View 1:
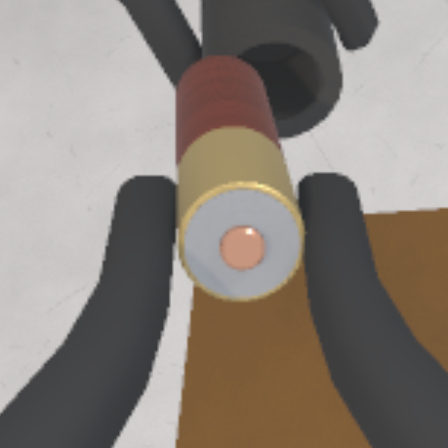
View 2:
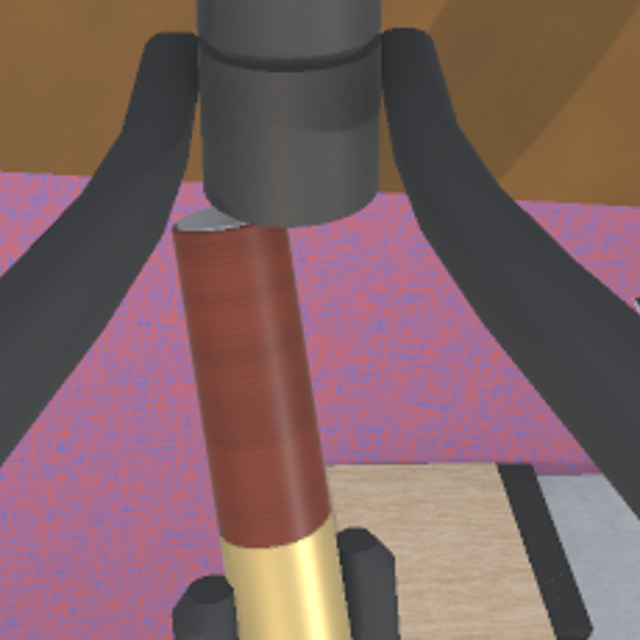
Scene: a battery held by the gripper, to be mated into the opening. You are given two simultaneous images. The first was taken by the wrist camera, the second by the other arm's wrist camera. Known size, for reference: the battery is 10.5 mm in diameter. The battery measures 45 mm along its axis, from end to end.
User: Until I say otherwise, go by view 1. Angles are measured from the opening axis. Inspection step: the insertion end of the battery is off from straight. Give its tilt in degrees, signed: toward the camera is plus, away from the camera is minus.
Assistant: -19.0°
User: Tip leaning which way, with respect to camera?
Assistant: Away from the camera.
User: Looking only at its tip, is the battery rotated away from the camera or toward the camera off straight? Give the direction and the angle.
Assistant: Away from the camera, 19.0°
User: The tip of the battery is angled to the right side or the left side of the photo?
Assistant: It is angled to the left side.
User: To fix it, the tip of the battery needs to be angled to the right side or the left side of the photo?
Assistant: It needs to be angled to the right side.
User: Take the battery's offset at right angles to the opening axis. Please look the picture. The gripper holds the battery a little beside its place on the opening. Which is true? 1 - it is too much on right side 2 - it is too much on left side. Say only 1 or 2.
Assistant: 2
